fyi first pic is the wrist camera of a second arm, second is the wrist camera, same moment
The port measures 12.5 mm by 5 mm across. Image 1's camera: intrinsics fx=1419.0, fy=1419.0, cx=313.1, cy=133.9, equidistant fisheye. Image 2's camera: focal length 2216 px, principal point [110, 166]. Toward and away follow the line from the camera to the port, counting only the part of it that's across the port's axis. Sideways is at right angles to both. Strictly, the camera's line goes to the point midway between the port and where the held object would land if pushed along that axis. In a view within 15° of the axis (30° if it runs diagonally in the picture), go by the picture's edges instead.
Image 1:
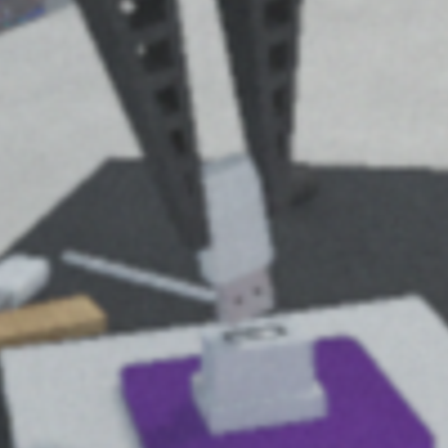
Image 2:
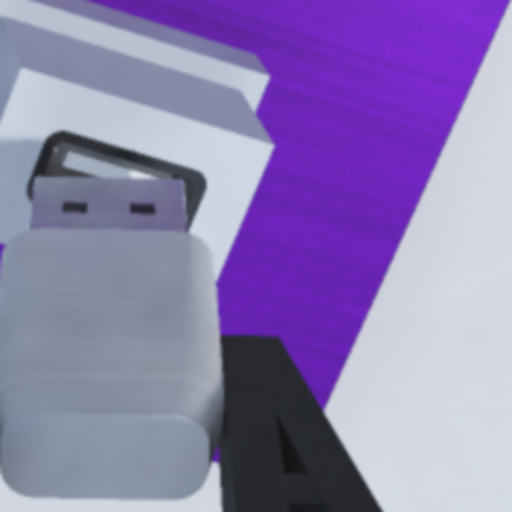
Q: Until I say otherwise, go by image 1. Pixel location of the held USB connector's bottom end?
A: [246, 314]
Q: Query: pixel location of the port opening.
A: [255, 333]
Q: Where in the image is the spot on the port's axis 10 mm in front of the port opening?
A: [253, 293]
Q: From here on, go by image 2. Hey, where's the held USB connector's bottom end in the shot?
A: [108, 201]
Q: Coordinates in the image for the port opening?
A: [117, 188]
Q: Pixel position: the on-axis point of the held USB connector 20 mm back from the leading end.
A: [106, 324]
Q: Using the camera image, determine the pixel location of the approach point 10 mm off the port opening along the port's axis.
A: [137, 237]
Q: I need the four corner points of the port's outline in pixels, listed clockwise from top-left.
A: [57, 140], [197, 181], [175, 234], [36, 194]
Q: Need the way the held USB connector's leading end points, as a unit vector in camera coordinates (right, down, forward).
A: [0.01, -0.43, 0.90]
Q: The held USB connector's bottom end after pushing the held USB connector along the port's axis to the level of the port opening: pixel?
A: [99, 178]
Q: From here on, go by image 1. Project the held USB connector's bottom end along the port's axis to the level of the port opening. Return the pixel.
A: [247, 334]
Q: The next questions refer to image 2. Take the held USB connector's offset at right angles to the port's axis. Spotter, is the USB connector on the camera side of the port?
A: Yes
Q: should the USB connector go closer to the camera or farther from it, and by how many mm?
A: farther from the camera, 1.4 mm
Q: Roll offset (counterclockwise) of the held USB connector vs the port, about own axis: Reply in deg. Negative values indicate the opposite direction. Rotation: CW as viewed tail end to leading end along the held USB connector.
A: 20
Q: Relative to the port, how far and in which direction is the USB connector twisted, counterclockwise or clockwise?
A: It's twisted 20° counterclockwise.
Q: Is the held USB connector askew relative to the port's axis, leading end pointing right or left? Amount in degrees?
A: 10° right
